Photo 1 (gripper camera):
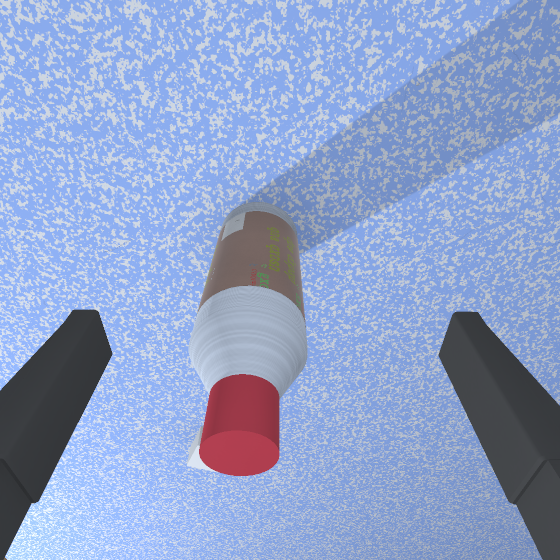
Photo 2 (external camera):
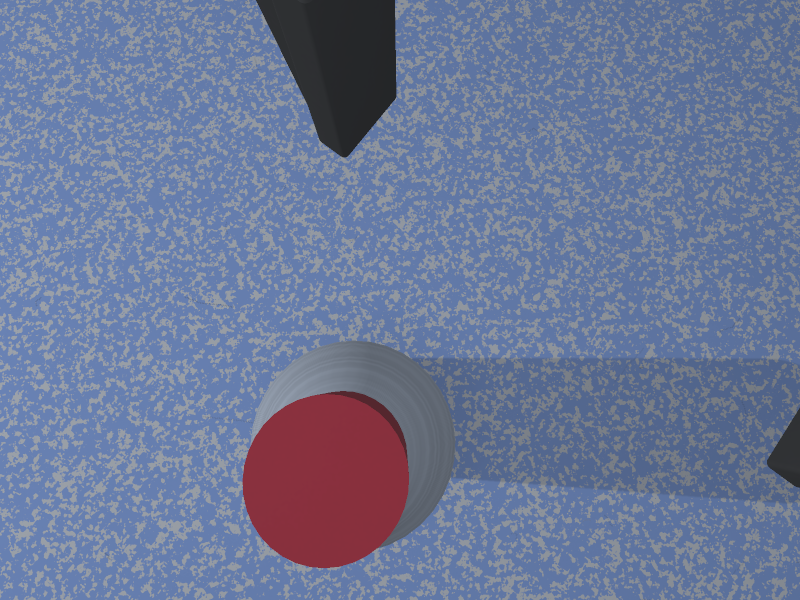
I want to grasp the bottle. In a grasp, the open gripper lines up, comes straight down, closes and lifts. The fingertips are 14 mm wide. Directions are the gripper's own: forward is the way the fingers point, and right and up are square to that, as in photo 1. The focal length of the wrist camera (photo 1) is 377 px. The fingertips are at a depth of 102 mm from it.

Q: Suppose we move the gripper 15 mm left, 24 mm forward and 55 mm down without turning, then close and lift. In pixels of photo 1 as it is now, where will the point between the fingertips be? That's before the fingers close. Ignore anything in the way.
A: [238, 393]

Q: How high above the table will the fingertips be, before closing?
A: 134 mm

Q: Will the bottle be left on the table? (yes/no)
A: no

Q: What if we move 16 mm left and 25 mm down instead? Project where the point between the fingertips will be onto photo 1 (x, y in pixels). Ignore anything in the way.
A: [224, 394]

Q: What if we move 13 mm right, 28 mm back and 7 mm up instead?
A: [341, 401]

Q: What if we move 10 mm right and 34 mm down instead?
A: [305, 413]

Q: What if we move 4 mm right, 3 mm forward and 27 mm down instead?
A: [289, 390]

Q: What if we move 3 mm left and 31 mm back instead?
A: [259, 436]

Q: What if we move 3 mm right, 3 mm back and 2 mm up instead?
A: [288, 336]

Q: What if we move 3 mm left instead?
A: [263, 333]
